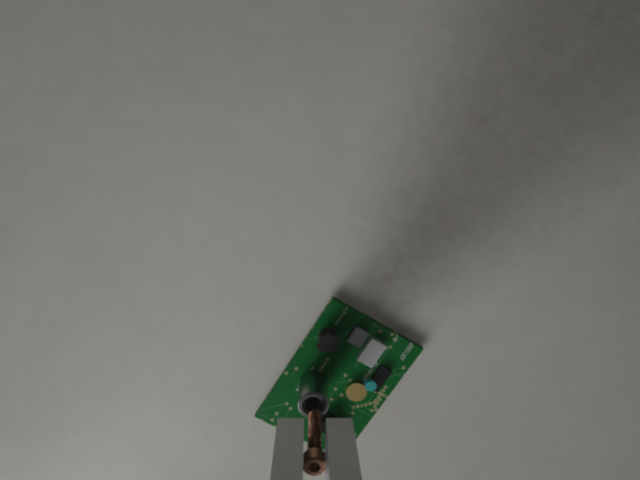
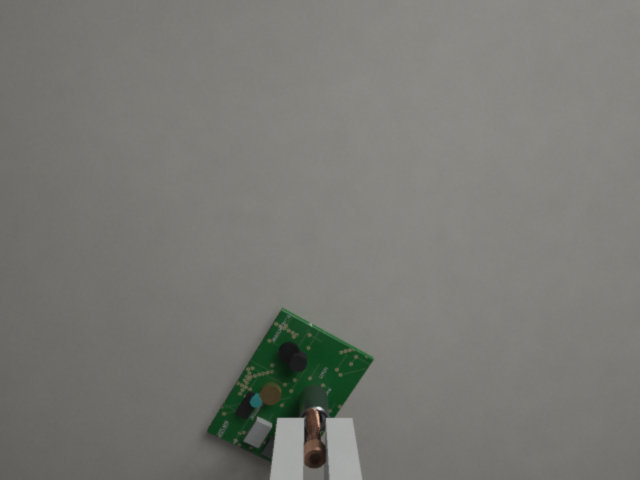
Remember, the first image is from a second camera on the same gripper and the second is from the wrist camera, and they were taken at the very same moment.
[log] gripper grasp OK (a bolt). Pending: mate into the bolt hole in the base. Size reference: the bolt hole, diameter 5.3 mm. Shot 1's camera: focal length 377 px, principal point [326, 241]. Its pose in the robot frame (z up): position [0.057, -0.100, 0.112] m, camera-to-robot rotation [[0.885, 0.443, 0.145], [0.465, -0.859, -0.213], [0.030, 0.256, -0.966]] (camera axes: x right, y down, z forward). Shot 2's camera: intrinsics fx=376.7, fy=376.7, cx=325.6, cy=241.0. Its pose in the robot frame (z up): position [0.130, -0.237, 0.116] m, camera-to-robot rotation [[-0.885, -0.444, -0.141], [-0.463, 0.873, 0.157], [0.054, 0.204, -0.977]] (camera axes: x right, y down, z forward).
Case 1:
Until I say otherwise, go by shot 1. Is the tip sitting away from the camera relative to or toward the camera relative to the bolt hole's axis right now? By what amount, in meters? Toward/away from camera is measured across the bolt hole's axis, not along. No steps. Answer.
away, 0.0027 m

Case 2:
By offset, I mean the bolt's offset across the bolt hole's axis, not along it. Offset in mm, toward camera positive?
-2.7 mm

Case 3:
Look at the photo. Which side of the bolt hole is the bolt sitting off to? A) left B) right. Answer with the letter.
B

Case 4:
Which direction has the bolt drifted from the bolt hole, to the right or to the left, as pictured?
It has drifted to the right.

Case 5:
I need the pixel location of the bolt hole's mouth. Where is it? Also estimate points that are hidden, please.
[313, 406]

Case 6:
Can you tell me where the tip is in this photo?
[315, 414]

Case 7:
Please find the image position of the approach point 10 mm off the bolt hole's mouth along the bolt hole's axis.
[313, 430]

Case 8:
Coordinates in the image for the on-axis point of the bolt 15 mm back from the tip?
[314, 455]

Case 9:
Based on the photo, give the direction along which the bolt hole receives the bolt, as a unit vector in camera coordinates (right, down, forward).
[-0.03, -0.26, 0.97]

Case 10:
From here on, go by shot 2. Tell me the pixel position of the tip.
[312, 413]

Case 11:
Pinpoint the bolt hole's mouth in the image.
[314, 421]

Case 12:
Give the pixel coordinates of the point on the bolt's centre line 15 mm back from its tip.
[314, 448]

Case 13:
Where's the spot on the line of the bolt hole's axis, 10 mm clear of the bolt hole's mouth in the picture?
[315, 445]

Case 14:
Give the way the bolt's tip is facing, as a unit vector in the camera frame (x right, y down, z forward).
[-0.07, -0.17, 0.98]

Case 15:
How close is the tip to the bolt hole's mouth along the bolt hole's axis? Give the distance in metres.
0.0002 m

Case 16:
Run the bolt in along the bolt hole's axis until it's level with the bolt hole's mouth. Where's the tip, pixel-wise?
[312, 413]

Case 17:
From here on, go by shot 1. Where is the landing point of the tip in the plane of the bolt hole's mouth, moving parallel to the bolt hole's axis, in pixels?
[315, 413]
